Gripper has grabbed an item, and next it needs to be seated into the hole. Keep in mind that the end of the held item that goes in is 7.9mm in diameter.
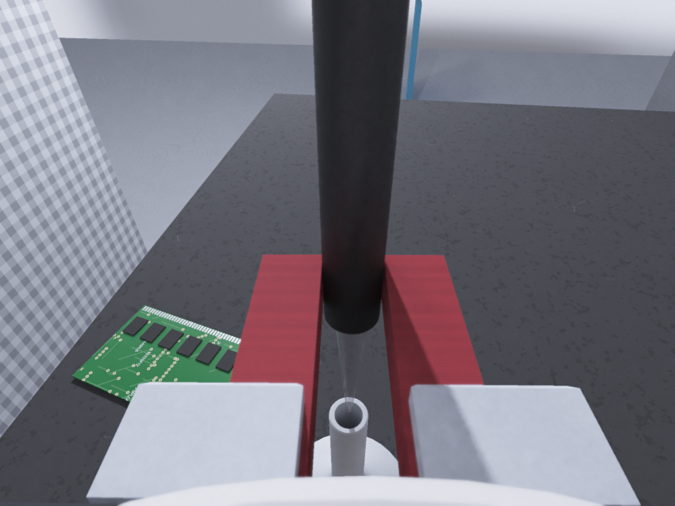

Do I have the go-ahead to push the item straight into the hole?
Yes. It's lined up and straight, so slide it straight in.
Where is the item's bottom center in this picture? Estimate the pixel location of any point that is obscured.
(349, 410)
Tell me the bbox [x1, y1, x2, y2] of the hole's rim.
[334, 401, 362, 428]
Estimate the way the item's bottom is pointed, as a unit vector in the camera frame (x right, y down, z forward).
[0.01, 0.76, 0.65]
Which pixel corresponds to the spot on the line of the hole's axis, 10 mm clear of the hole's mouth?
(348, 397)
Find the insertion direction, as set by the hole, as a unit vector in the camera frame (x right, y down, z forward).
[0.01, 0.76, 0.65]
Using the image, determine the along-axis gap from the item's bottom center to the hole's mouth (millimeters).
2.8 mm
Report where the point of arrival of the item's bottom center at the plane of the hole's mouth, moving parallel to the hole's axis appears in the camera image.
(349, 414)
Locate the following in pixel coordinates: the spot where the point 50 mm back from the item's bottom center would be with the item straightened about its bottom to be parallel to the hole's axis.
(351, 290)
